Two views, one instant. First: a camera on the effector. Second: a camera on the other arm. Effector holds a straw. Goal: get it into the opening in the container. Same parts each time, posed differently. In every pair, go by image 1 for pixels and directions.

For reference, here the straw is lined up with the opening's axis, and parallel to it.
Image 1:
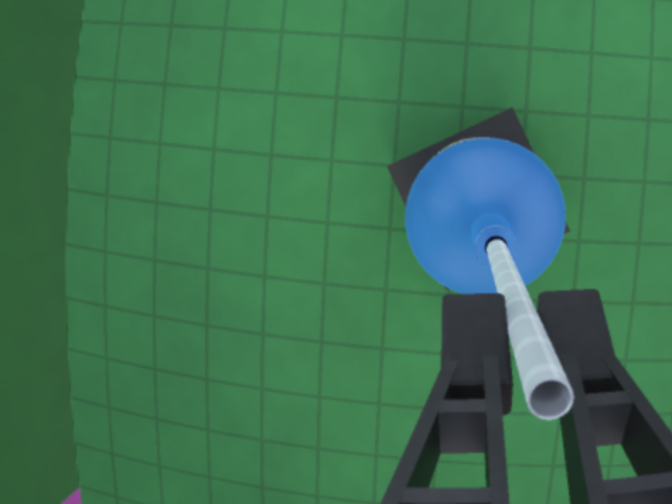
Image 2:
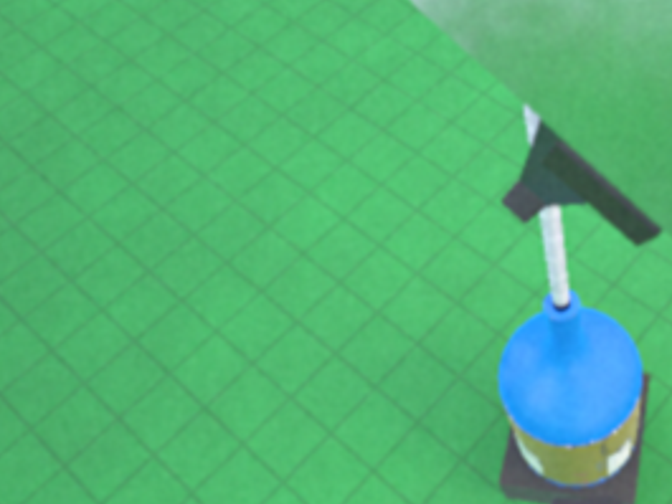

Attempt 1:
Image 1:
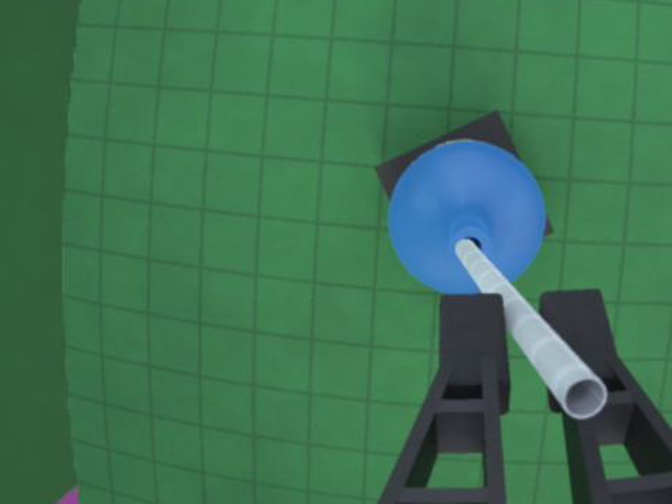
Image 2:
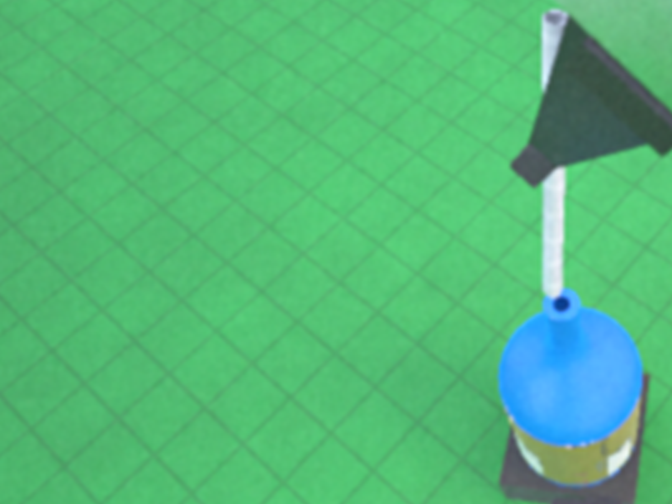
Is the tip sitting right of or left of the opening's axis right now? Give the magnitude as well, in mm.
1.7 mm left
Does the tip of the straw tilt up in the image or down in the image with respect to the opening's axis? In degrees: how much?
0°
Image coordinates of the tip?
(465, 249)

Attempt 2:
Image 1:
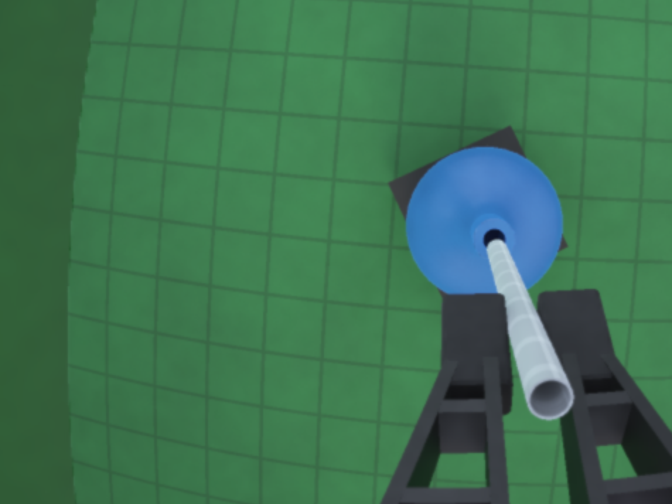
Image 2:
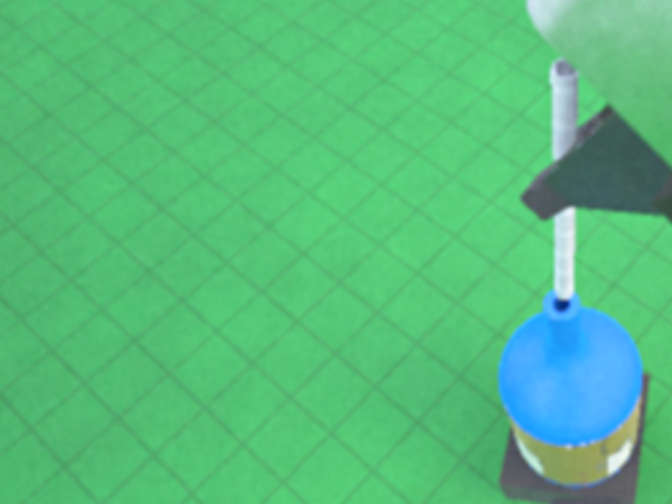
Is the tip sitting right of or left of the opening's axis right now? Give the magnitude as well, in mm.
0.1 mm right
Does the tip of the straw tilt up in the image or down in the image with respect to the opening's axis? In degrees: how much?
4° up
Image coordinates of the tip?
(497, 249)

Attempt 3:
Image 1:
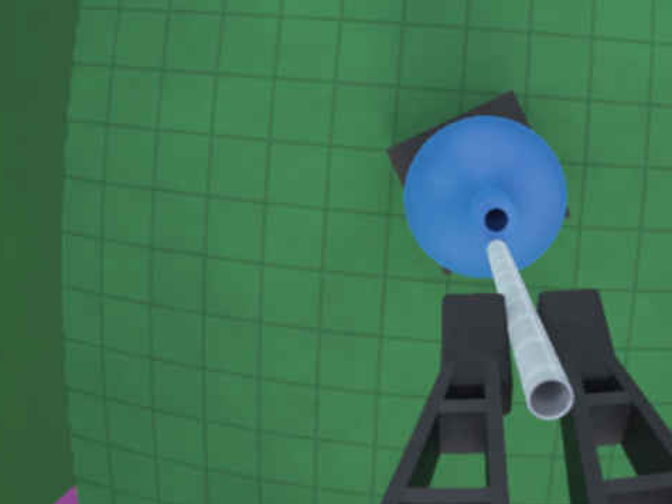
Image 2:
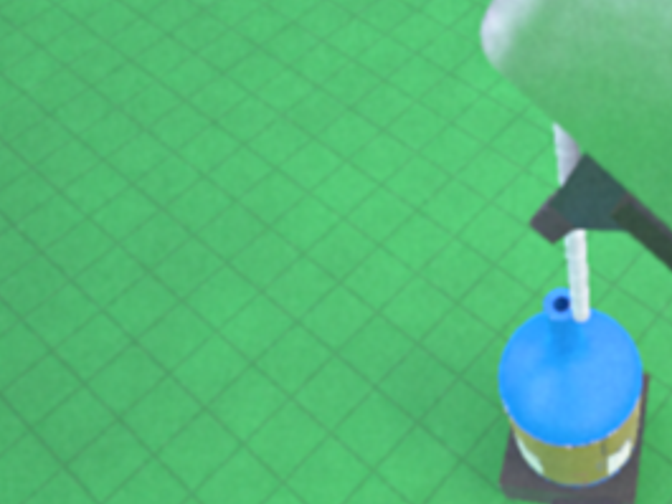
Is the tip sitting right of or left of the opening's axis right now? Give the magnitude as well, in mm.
0.2 mm right
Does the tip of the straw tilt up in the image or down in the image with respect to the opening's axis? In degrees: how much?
0°
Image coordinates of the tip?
(497, 249)

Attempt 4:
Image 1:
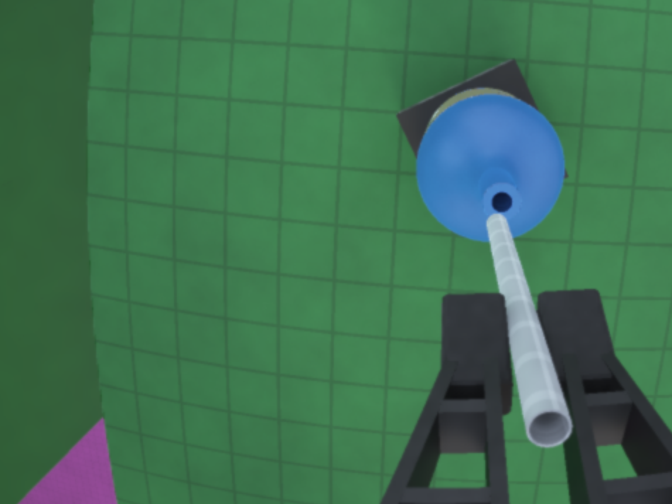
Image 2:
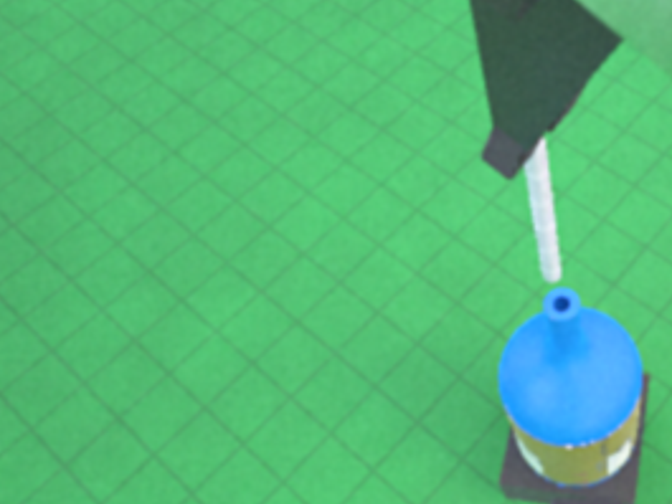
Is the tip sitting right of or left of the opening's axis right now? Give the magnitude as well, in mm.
3.3 mm left
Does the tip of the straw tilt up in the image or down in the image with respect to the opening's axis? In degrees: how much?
0°
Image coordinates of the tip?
(496, 223)

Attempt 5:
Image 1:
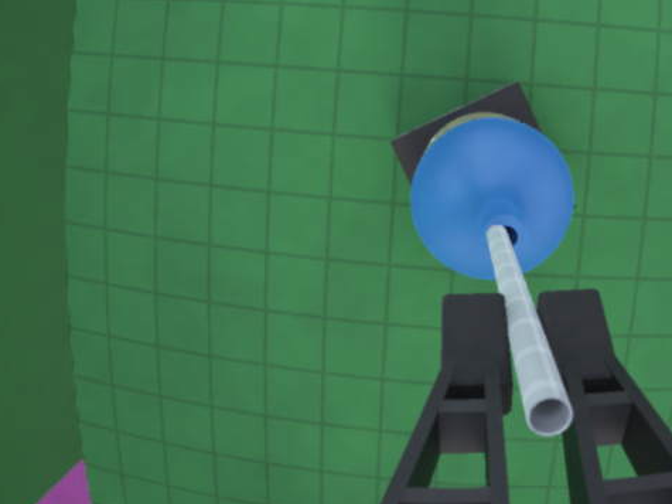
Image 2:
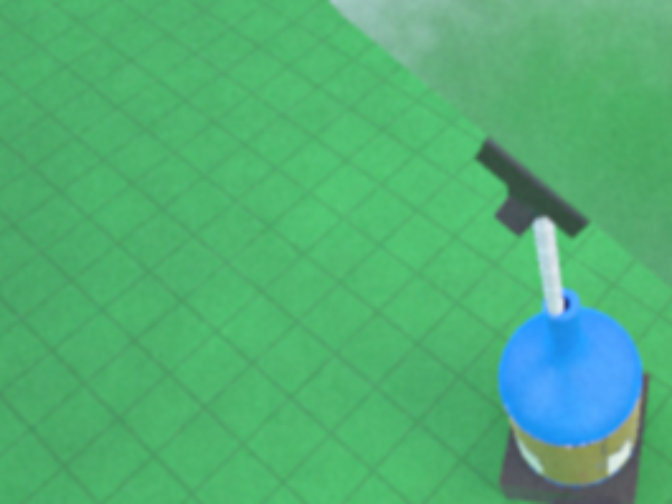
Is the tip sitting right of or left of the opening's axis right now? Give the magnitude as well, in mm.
2.5 mm left
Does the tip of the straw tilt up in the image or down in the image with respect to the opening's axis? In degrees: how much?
0°
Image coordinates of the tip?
(496, 234)
